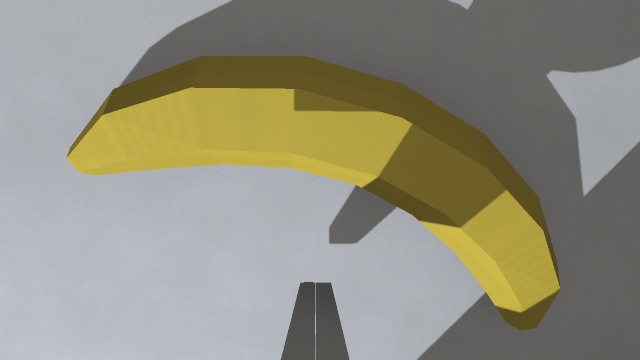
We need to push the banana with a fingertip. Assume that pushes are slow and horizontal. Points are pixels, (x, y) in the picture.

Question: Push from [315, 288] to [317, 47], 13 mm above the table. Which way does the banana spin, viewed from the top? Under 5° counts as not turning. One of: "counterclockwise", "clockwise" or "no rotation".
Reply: clockwise
